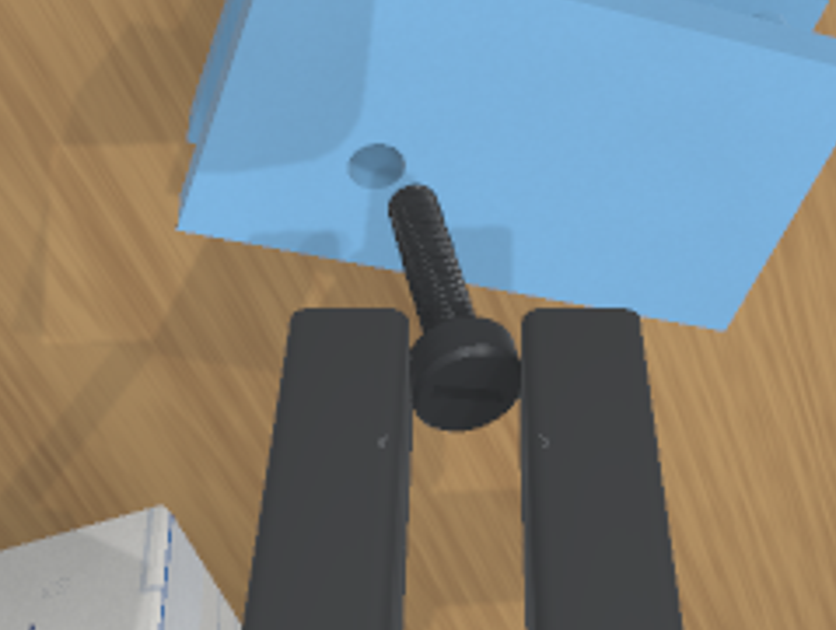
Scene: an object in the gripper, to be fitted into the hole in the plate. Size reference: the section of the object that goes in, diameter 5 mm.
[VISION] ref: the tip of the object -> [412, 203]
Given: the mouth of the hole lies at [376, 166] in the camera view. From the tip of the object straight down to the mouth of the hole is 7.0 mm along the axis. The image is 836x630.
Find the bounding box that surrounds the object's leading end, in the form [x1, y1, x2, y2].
[387, 183, 436, 223]
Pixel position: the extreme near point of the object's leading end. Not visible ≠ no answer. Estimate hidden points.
[410, 183]
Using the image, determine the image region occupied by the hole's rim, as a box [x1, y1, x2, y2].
[347, 144, 405, 189]
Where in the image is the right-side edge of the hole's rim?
[405, 163]
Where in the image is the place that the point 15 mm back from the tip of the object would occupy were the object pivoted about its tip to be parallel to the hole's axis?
[425, 320]
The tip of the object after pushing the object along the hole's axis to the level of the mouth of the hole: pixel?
[406, 156]
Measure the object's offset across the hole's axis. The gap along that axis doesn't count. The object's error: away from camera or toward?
Toward the camera.
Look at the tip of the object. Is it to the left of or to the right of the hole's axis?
right
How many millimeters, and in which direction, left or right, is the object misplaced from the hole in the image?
3.1 mm, right
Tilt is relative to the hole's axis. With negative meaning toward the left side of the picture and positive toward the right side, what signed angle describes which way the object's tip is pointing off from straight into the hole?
-7.1°
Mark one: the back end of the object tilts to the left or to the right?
right
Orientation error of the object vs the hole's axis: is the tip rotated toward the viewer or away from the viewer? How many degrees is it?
0.9° away
